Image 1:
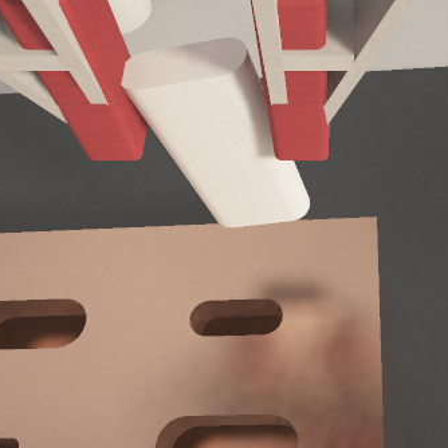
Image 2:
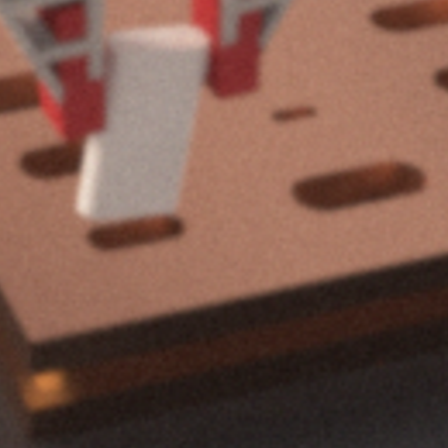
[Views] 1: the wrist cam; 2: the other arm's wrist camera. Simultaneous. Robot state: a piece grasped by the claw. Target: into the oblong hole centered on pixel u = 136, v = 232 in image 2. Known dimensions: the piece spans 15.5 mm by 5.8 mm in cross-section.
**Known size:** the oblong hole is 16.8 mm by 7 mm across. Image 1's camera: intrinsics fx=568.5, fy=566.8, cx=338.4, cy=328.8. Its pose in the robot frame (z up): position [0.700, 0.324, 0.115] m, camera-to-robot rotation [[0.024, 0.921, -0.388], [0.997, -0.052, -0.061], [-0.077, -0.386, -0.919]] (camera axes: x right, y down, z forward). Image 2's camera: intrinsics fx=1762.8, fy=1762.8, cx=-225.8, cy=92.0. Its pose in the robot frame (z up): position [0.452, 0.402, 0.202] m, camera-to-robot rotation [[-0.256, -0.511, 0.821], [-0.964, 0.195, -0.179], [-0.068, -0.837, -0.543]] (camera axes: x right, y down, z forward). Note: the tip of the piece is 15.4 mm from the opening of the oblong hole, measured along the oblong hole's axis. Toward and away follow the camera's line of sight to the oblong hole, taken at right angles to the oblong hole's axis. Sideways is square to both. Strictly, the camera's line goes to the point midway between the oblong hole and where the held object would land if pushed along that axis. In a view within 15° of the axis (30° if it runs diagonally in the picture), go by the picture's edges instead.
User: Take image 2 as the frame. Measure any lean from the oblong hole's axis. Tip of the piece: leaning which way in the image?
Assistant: Left
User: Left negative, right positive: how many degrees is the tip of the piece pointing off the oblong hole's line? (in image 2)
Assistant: -6°
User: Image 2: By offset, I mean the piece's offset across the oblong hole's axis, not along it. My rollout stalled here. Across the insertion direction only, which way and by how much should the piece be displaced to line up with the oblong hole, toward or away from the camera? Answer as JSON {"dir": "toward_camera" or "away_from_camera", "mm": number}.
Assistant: {"dir": "away_from_camera", "mm": 13.8}
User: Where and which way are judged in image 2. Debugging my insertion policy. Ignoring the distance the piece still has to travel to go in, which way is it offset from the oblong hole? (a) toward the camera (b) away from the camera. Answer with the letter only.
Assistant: a
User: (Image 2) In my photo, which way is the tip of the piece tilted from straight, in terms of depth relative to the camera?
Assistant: Toward the camera
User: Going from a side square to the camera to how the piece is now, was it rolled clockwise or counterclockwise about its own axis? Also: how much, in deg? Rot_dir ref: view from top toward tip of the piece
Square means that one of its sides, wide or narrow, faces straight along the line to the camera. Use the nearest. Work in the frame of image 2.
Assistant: counterclockwise, 29°
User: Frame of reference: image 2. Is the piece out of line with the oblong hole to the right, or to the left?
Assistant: left
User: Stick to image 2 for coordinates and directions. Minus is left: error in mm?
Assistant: -1.6 mm
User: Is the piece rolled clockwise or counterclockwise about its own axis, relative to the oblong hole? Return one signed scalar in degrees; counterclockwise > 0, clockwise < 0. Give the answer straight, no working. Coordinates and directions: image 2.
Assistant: 0
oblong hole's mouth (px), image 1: (235, 317)
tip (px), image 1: (262, 208)
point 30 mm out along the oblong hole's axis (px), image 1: (179, 222)
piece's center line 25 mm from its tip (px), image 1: (195, 89)
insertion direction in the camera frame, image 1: [0.08, 0.39, 0.92]
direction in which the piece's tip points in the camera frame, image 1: [0.19, 0.38, 0.91]
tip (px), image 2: (127, 205)
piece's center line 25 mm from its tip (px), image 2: (154, 62)
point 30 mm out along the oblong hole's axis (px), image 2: (145, 75)
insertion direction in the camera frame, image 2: [0.07, 0.84, 0.54]
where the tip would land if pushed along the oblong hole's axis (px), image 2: (123, 285)
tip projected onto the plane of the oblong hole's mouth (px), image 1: (279, 257)
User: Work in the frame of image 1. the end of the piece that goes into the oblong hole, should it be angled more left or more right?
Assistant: left
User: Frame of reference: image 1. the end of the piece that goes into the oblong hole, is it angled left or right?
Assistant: right
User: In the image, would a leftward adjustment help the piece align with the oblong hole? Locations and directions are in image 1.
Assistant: Yes
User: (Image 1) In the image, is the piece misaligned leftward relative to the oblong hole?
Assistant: No
